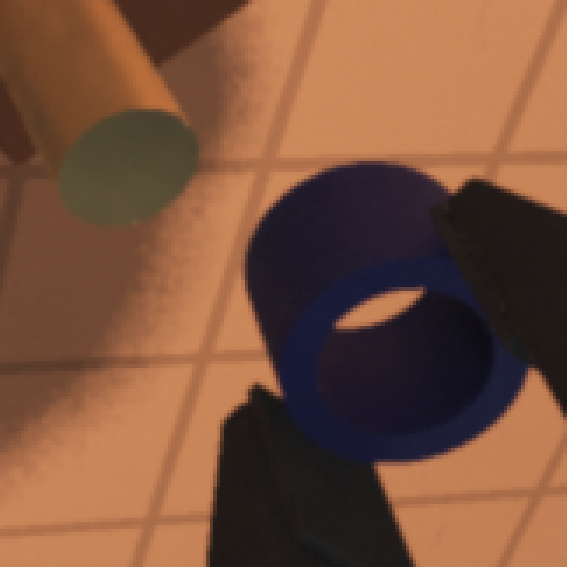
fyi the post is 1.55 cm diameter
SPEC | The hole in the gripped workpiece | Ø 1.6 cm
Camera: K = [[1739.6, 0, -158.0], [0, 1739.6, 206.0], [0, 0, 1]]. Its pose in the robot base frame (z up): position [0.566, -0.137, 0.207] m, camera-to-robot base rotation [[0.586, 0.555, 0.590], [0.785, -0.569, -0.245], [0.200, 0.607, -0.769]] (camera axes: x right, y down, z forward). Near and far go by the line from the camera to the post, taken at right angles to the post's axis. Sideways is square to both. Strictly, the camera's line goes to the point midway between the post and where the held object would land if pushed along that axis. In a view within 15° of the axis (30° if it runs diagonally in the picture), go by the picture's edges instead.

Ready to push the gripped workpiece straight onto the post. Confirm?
Not yet. Tilt the gripped workpiece's tail end 6° to the right and 15° further from the camera, pivoting on its leading end. Shift the gripped workpiece 14.8 mm to the left and 11.1 mm nearer to the camera. Then guide it straight on.

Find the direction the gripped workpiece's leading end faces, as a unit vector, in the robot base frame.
[0.26, 0.08, -0.96]

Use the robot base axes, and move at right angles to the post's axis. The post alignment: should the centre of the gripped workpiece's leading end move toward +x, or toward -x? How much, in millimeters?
12.5 mm -x

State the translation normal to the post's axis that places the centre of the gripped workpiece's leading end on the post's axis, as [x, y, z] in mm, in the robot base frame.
[-12.5, -13.7, 0.0]

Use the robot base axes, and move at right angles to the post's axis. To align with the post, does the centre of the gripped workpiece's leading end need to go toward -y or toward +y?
-y

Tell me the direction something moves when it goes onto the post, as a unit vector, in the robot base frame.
[0.00, 0.00, -1.00]
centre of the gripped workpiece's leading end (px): [357, 260]
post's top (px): [129, 168]
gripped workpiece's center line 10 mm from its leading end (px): [381, 313]
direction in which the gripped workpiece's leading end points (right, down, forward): [0.02, -0.48, 0.88]
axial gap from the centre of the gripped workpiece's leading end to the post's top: 16.9 mm
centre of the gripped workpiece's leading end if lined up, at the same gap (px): [185, 270]
